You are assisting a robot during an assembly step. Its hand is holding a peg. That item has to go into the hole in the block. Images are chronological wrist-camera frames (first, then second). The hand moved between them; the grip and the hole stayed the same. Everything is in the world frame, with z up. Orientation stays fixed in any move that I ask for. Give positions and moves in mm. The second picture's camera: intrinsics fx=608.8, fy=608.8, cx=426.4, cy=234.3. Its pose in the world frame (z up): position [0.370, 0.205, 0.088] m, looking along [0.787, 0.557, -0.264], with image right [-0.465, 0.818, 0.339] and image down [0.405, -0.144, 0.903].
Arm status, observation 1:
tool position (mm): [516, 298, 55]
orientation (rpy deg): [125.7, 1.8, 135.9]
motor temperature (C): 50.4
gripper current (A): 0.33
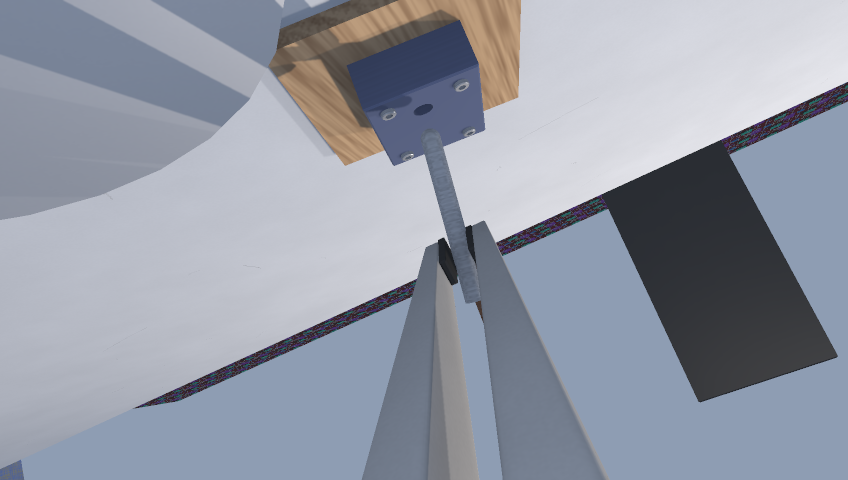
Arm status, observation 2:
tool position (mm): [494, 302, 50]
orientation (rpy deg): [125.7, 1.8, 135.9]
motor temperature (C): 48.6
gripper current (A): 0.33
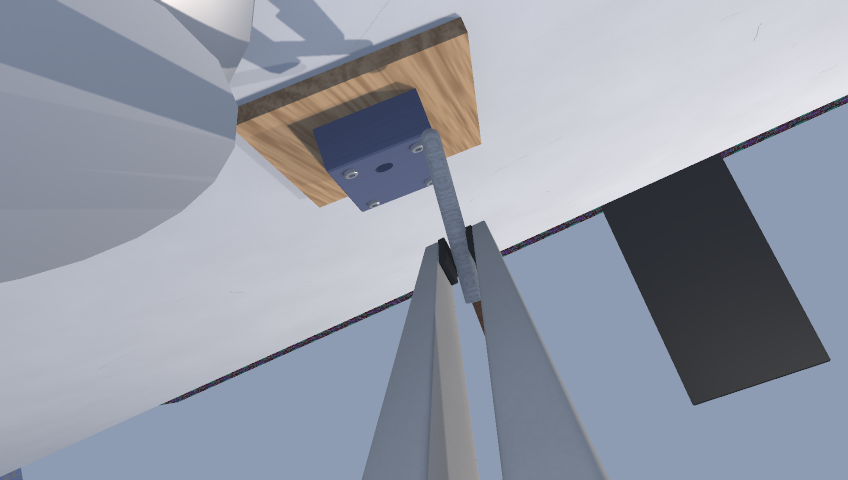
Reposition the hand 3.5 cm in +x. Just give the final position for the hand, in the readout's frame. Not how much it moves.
[529, 302, 50]

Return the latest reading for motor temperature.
48.6 C

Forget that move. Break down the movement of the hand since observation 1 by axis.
[-22, 4, -5]

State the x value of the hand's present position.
494
